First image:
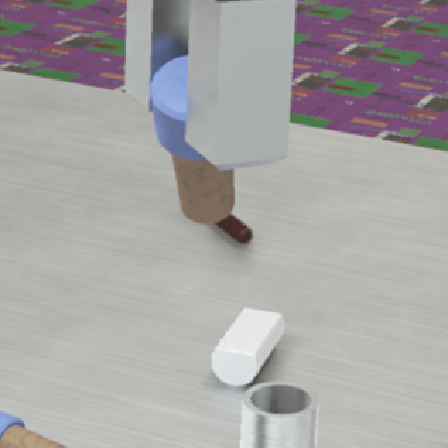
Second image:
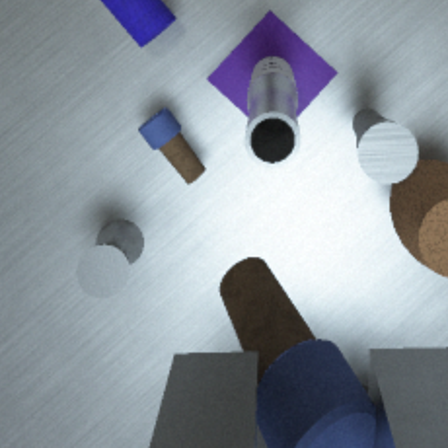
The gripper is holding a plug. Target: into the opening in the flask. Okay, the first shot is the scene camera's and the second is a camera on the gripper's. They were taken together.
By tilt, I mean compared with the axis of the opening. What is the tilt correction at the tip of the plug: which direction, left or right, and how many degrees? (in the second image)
Right, 26°

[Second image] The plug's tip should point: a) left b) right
b

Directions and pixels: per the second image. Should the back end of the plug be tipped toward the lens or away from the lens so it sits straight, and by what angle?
Toward the lens, 17°

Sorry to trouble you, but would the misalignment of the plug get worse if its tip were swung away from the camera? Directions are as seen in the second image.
No

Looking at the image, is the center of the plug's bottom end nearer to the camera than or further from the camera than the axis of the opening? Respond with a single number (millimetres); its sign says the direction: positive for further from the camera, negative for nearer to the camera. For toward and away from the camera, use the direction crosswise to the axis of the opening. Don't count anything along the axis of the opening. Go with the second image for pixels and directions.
16.2

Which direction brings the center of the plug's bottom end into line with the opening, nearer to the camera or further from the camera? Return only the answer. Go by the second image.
Nearer
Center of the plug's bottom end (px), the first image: (207, 202)
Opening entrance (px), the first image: (280, 399)
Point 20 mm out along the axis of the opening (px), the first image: (285, 311)
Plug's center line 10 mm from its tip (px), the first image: (204, 171)
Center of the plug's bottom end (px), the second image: (244, 280)
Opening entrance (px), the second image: (272, 140)
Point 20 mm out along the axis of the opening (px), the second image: (272, 162)
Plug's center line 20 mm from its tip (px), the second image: (289, 365)
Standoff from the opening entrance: 44.0 mm
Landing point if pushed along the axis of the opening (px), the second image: (252, 197)
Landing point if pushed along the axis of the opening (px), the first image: (199, 401)

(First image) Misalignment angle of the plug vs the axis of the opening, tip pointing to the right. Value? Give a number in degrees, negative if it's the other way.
4

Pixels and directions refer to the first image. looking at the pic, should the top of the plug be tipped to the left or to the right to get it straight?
right
